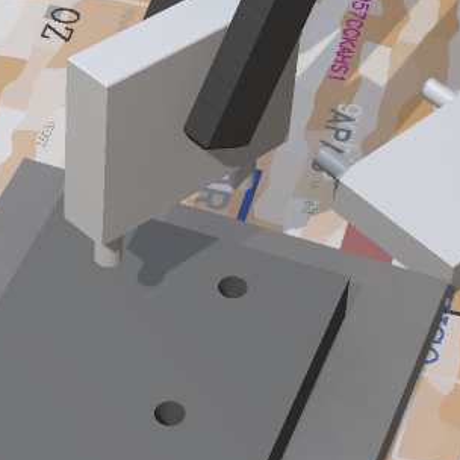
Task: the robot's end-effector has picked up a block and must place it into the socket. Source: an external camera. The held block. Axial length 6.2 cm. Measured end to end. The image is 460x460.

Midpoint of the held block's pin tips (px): (176, 220)
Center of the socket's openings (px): (202, 348)
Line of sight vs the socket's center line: 40 degrees
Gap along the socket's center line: 31.8 mm
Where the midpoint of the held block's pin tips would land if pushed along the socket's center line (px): (174, 303)
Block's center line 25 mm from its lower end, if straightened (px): (177, 150)
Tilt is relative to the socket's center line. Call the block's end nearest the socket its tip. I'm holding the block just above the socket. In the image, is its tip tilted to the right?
No
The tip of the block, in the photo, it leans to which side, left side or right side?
left
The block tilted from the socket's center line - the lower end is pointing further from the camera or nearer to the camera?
Nearer
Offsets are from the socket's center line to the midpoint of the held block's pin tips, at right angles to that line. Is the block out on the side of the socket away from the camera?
Yes
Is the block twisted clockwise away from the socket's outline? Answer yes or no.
Yes
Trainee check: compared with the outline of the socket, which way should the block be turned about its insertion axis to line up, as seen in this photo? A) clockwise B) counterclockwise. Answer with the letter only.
B
